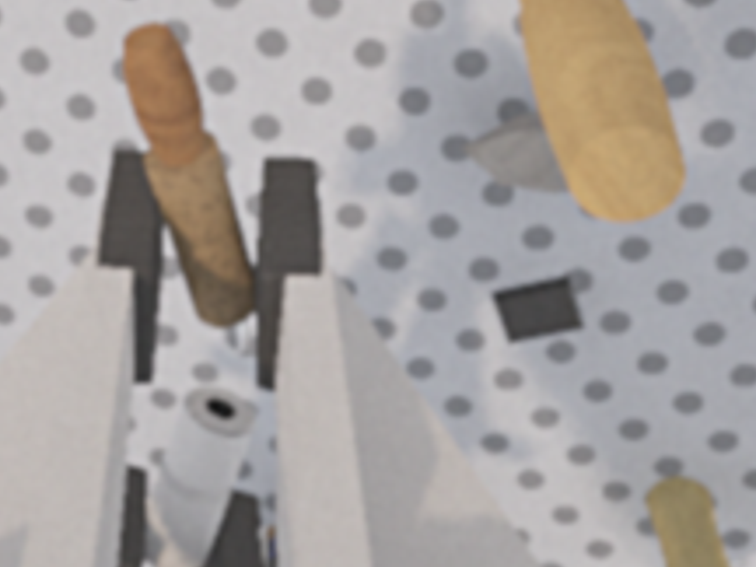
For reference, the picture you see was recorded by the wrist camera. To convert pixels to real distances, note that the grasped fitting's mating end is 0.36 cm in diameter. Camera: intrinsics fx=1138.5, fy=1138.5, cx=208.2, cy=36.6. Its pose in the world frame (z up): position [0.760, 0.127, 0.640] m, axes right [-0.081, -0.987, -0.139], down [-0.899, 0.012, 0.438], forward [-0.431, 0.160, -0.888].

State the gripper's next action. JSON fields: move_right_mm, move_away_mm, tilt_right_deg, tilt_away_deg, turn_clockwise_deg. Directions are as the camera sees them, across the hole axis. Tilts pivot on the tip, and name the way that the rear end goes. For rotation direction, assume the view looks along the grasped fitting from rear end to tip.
{"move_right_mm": 0.4, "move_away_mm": -1.8, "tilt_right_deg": 24, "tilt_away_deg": 23, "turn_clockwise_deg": 0}
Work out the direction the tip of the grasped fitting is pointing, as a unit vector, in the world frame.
[-0.98, -0.12, -0.15]
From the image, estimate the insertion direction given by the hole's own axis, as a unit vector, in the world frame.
[-0.92, 0.34, 0.18]
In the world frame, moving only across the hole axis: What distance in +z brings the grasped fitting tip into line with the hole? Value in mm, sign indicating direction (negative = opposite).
2
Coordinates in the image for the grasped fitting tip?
[240, 345]
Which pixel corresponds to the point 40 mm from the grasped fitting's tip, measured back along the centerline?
[163, 91]
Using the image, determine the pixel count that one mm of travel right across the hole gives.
8.1
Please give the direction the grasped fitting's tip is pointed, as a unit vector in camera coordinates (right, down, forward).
[0.22, 0.81, 0.54]
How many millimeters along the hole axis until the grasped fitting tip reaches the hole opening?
8 mm
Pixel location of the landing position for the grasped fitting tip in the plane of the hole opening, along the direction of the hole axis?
[220, 399]
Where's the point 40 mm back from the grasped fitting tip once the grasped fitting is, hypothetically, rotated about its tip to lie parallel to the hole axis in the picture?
[344, 53]
